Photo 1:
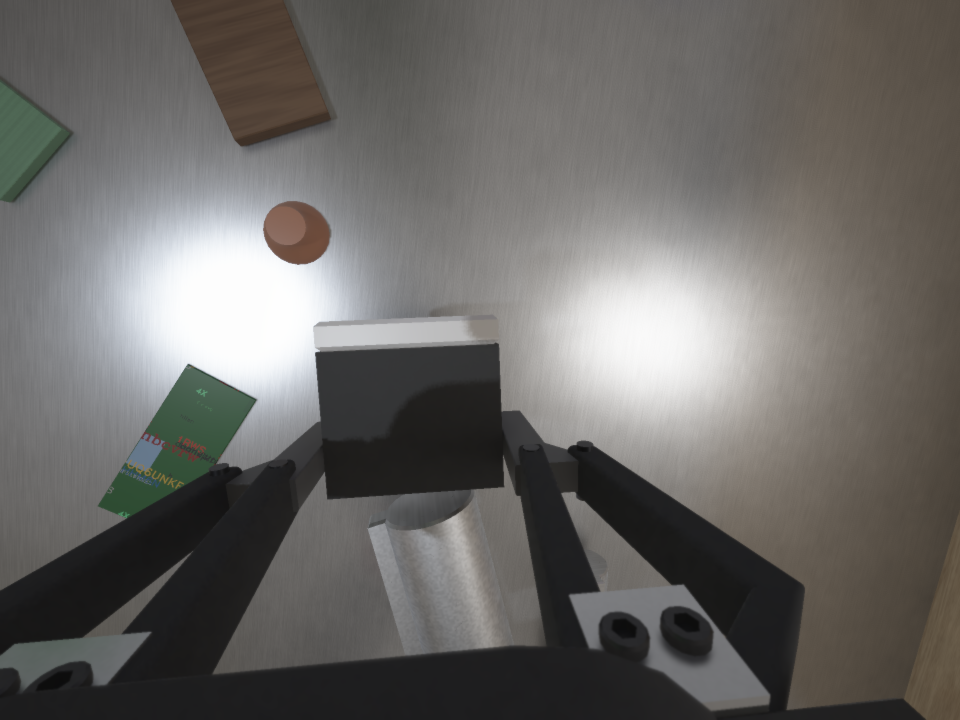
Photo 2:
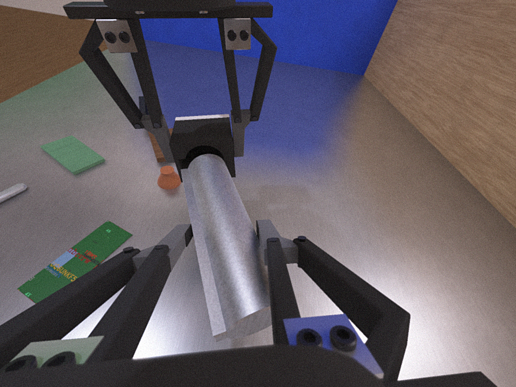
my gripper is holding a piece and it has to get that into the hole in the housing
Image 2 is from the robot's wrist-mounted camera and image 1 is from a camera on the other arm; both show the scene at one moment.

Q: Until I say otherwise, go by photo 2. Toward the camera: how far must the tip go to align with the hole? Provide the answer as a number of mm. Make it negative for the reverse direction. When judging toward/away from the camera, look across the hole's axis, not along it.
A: -1

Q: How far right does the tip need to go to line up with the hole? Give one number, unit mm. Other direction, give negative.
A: -2

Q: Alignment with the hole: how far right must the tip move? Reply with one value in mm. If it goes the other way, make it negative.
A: -2

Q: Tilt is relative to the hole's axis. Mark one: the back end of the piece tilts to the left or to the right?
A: right

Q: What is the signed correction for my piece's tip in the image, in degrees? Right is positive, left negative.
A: 11°

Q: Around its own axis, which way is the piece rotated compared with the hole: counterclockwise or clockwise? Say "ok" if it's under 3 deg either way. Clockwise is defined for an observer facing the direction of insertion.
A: Clockwise

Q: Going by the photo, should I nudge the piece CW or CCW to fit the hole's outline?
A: Nudge it 6° CCW.
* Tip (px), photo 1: (429, 500)
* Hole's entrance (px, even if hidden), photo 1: (422, 467)
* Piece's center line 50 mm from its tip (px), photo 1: (461, 618)
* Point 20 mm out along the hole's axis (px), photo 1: (425, 518)
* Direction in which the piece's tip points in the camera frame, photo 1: [-0.24, -0.96, -0.12]
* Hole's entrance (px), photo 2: (205, 162)
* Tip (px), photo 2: (207, 169)
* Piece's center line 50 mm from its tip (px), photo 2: (220, 207)
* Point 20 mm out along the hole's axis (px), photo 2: (205, 175)
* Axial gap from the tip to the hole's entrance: 13 mm
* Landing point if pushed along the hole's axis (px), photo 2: (207, 161)
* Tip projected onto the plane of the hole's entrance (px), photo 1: (427, 467)

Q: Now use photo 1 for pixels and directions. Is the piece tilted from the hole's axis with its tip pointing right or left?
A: Left

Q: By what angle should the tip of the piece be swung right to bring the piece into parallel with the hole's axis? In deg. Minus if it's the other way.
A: +11

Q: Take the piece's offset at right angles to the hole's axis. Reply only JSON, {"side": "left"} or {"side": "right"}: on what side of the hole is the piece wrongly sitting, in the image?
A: {"side": "right"}

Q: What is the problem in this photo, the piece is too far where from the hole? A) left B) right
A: B
